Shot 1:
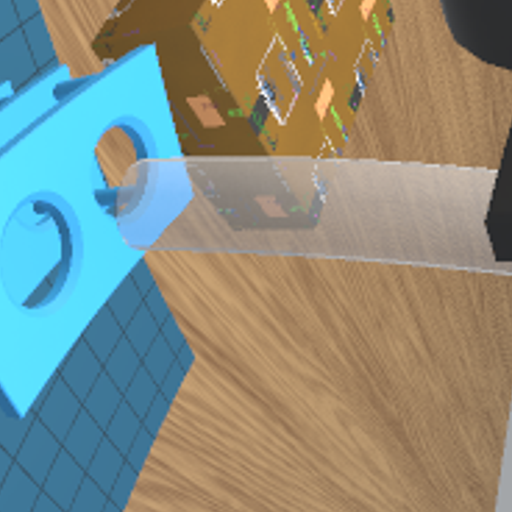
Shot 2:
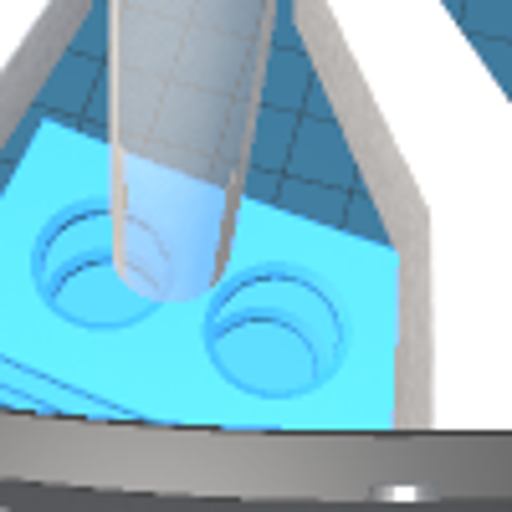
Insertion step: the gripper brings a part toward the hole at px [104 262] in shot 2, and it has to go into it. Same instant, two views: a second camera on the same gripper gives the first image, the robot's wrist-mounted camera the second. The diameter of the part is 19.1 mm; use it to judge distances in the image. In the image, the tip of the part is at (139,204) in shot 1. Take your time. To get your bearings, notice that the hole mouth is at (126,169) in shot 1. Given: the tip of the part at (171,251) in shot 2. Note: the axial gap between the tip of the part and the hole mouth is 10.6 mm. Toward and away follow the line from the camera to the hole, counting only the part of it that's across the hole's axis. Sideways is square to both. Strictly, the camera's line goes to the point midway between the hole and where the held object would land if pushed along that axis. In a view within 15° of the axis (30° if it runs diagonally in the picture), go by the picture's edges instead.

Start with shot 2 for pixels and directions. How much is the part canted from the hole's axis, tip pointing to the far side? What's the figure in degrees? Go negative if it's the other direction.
-5
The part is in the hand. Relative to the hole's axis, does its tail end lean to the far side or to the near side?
Far side
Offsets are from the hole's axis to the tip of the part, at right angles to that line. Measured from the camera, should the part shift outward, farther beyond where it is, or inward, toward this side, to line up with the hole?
Outward
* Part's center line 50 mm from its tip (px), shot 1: (351,209)
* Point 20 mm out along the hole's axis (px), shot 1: (194,162)
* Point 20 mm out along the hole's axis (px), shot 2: (101,226)
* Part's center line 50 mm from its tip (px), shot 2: (183,110)
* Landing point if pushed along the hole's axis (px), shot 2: (169,270)
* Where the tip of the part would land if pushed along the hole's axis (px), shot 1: (104,207)
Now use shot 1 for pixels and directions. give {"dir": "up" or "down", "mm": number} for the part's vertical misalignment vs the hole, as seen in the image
{"dir": "down", "mm": 7.8}
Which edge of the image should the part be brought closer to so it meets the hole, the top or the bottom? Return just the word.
top
